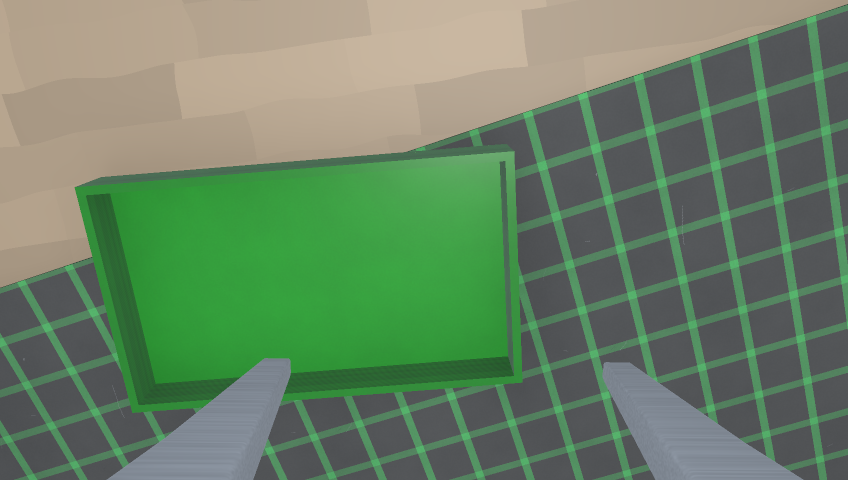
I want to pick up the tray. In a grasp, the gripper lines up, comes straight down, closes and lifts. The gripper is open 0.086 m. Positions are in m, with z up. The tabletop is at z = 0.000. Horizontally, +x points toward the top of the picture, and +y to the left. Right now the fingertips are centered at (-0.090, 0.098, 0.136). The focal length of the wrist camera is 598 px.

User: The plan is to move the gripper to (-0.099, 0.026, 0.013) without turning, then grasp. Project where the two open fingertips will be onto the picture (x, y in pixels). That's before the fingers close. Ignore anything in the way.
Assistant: (494, 254) and (673, 257)

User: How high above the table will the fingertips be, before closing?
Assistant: 0.013 m

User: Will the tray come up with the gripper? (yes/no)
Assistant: yes
